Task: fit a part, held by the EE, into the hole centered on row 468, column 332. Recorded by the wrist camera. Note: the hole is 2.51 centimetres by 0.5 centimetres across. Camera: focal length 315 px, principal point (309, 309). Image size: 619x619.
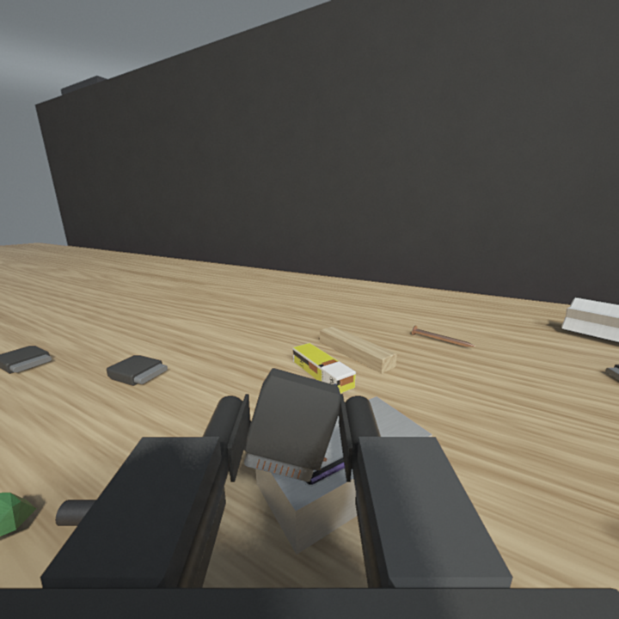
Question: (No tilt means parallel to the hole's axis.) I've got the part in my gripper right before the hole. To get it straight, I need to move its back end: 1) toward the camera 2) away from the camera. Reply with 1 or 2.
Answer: 1
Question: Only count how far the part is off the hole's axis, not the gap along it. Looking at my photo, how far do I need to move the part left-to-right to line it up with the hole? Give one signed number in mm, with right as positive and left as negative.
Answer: +20.7 mm
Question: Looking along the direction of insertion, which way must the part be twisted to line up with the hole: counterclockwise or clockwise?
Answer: counterclockwise
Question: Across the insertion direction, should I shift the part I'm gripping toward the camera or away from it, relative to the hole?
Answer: I should shift it away from the camera.
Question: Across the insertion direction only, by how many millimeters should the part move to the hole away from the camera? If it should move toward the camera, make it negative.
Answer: +11.9 mm
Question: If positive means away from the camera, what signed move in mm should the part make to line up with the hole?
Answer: +11.9 mm
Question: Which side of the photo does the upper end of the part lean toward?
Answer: The right.
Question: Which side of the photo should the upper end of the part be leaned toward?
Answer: The left.
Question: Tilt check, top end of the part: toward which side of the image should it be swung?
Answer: Left
